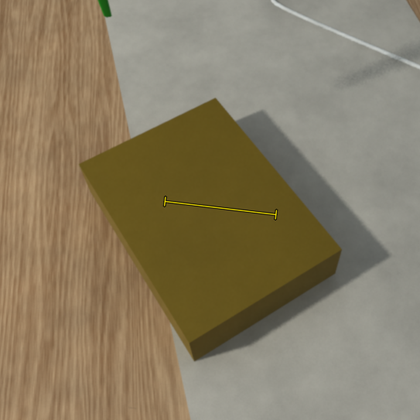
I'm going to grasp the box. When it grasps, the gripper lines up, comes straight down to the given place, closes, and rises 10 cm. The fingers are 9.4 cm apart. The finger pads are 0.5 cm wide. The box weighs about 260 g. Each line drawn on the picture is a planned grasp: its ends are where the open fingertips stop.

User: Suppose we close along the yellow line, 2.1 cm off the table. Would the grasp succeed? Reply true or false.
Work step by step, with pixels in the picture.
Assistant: Open fingertips: [164, 201] and [275, 214]
Way in: a finger hits the box at [281, 202].
Answer: false
